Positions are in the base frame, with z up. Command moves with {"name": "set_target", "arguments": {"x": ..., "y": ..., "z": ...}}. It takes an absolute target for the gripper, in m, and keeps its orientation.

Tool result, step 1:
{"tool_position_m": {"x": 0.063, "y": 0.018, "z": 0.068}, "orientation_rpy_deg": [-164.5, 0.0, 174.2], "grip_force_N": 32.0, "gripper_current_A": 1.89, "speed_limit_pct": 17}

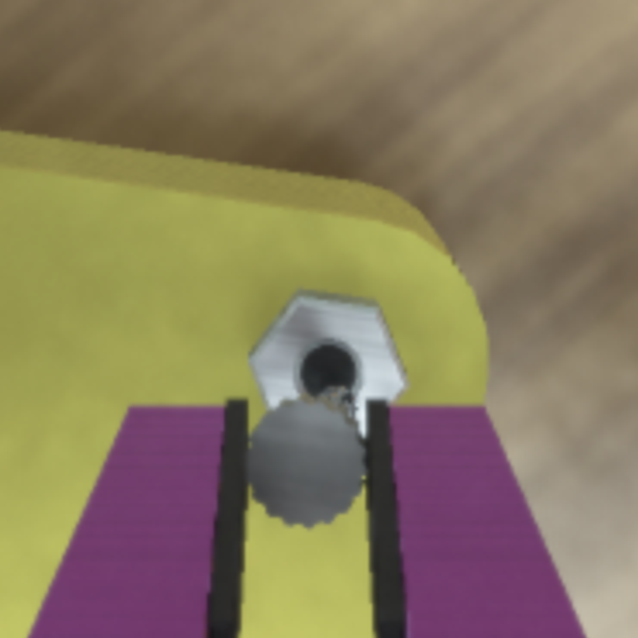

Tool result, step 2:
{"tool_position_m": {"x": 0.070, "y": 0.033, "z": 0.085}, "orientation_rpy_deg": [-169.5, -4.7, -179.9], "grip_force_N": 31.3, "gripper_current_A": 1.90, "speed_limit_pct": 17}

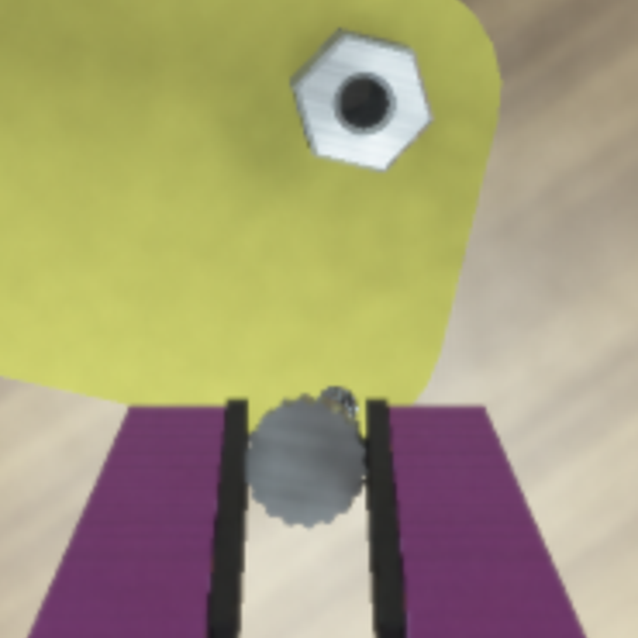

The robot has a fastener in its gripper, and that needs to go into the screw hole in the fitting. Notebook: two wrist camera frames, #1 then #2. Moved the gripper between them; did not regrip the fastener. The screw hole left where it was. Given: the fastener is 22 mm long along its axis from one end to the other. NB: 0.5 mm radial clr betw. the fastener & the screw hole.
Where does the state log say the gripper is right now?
{"x": 0.070, "y": 0.033, "z": 0.085}
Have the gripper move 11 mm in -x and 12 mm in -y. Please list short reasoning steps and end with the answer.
Now at {"x": 0.070, "y": 0.033, "z": 0.085}
Move by {"x": -0.011, "y": -0.012, "z": 0.000}
x: 0.070 - 0.011 = 0.059
y: 0.033 - 0.012 = 0.021
z: 0.085 + 0.000 = 0.085
=> {"name": "set_target", "arguments": {"x": 0.059, "y": 0.021, "z": 0.085}}
